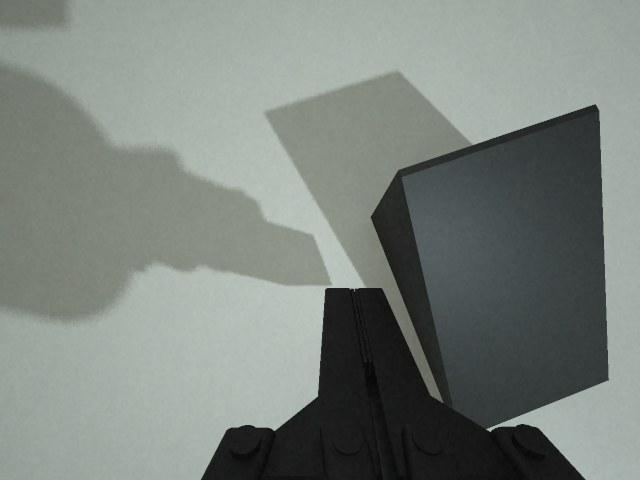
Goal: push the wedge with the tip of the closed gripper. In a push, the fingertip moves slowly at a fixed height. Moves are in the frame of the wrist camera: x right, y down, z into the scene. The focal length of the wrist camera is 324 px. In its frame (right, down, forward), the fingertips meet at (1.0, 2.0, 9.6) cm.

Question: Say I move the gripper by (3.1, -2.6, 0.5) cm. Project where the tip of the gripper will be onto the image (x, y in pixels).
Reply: (450, 222)

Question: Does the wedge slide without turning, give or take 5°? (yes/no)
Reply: no
